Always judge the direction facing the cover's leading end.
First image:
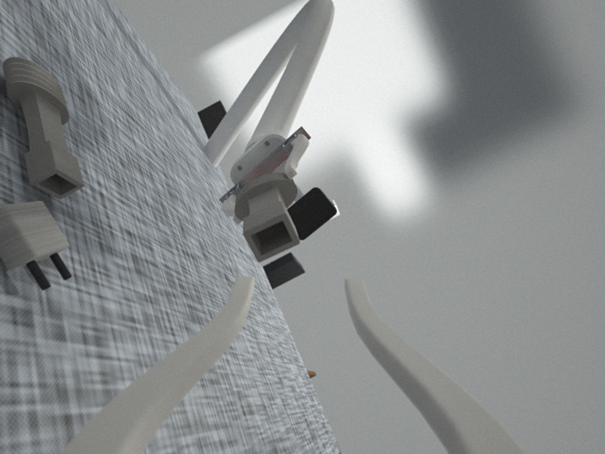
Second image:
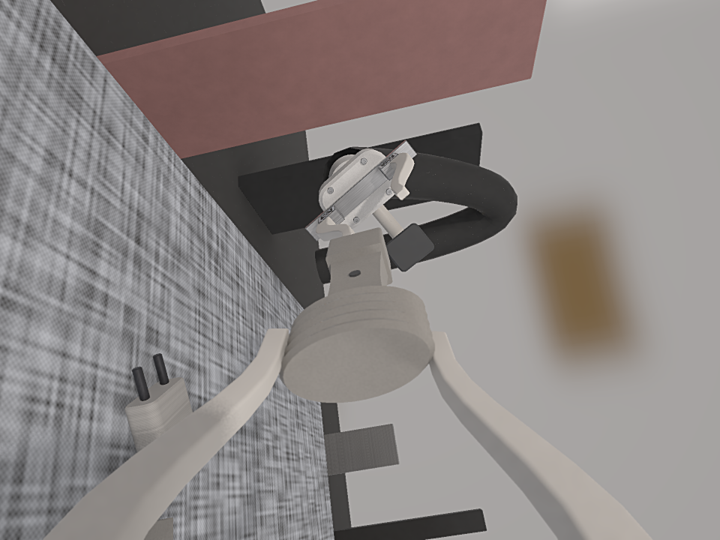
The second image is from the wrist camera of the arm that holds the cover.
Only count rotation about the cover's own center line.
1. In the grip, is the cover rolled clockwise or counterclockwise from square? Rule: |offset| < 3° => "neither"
Clockwise
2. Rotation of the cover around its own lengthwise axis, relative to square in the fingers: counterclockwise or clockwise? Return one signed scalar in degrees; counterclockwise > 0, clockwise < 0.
-16
